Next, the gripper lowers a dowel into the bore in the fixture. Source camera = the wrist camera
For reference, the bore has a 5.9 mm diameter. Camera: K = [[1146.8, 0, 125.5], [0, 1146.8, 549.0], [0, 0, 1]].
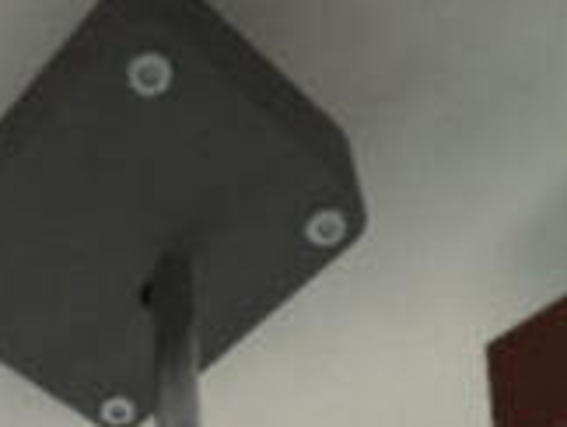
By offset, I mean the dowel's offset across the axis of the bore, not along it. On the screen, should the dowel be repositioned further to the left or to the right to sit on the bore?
It should be repositioned further to the left.
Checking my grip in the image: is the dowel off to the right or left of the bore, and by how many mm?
Right, 2 mm
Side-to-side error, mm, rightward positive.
2 mm
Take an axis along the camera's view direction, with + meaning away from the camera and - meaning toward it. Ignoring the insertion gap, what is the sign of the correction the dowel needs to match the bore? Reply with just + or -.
+
